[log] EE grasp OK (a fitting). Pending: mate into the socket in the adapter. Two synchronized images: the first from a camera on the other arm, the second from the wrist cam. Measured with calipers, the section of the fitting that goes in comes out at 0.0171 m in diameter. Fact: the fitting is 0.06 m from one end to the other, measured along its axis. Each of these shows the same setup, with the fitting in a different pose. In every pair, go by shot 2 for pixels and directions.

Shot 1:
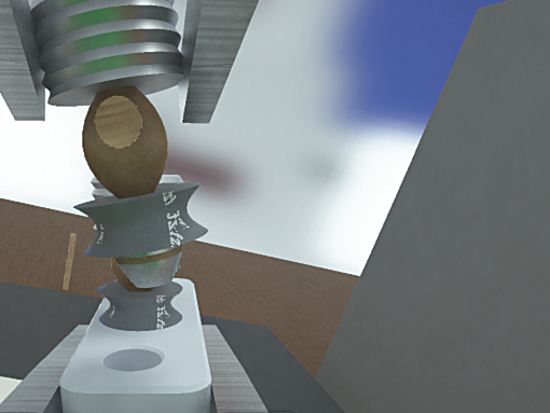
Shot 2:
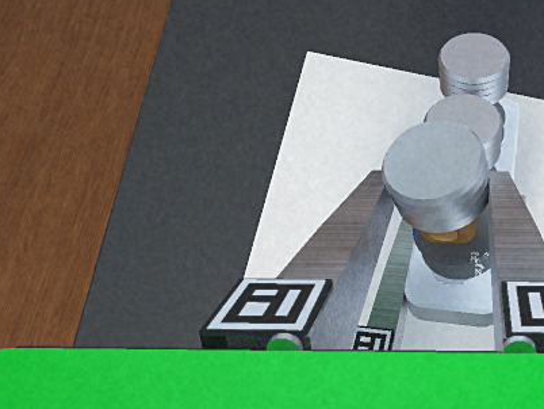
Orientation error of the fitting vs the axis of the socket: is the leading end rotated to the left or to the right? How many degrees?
10° right
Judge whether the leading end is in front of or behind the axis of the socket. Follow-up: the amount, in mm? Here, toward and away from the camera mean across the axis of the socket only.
8 mm in front
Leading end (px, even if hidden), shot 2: [467, 253]

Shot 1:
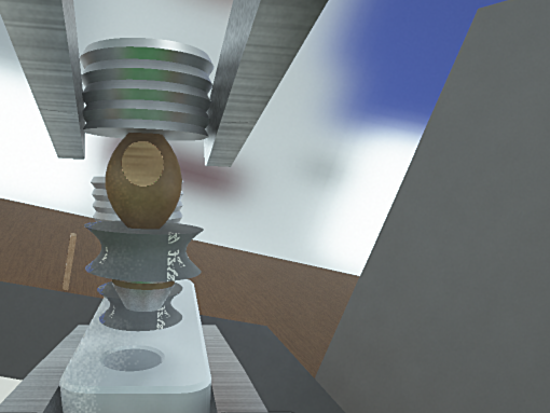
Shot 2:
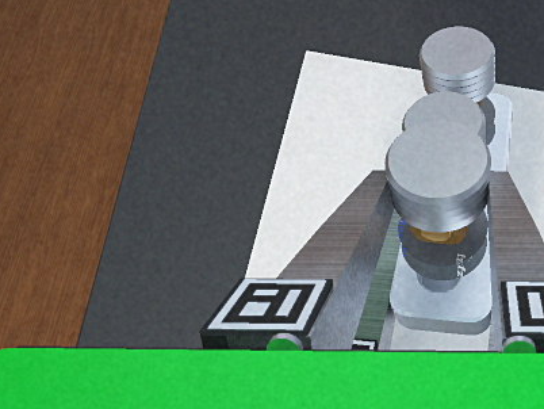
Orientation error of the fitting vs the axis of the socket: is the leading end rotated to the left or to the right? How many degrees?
3° left
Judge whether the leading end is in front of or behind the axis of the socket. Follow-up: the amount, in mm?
2 mm in front
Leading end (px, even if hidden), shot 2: [445, 255]

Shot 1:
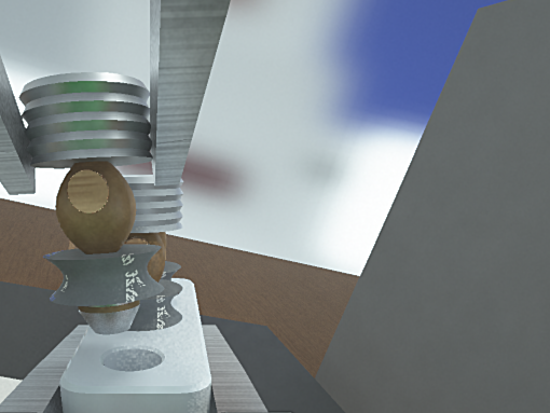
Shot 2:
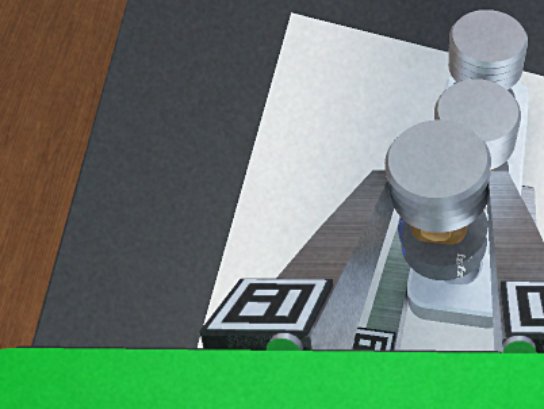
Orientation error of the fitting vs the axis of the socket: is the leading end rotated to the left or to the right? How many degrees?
3° right
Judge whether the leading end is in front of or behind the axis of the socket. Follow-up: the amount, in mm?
1 mm in front
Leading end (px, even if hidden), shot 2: [445, 255]
